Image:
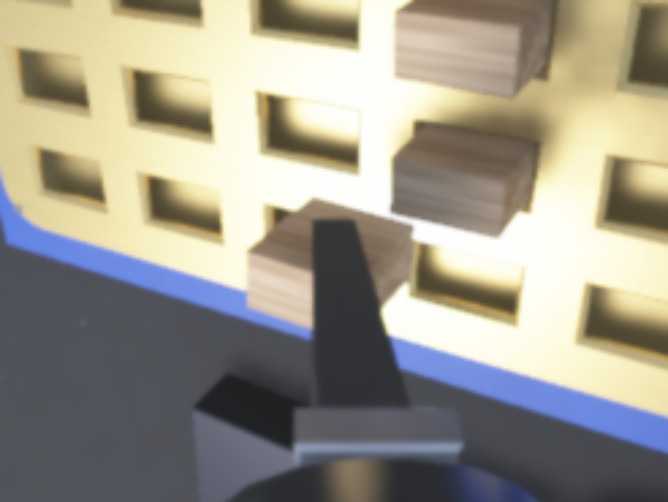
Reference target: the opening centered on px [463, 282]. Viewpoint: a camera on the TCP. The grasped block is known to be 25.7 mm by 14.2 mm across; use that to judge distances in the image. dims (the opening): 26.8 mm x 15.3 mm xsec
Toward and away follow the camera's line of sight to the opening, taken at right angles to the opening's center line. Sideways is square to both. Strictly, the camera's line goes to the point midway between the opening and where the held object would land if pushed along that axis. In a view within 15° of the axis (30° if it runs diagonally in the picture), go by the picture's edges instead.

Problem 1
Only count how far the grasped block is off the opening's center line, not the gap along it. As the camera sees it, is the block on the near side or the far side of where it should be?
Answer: the near side
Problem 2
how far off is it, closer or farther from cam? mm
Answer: closer, 7.3 mm
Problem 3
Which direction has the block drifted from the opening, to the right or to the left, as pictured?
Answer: It has drifted to the left.
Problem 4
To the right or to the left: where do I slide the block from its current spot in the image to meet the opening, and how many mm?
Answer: To the right, 25.4 mm
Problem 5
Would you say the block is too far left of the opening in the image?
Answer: Yes
